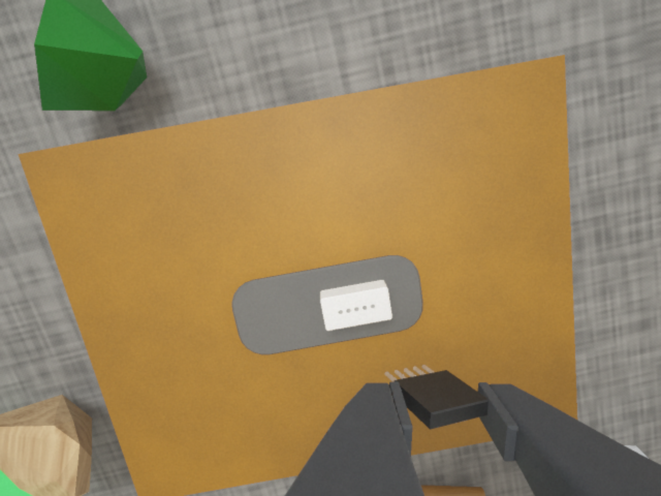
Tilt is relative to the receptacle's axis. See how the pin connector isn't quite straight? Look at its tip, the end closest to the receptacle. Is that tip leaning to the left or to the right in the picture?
Left
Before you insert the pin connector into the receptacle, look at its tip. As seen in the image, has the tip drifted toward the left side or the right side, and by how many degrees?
The left side, 20 degrees
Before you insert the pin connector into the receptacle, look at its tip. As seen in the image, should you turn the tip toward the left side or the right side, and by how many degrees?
The right side, 20 degrees
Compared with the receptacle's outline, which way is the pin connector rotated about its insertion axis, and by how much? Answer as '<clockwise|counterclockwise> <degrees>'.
clockwise 11
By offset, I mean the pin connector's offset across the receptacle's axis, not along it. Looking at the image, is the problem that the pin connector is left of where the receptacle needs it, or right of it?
It's right of it.
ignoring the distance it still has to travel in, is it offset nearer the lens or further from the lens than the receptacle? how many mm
further from the lens, 3.5 mm
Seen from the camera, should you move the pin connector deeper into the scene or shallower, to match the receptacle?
Shallower
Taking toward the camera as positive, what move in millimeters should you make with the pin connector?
3.5 mm
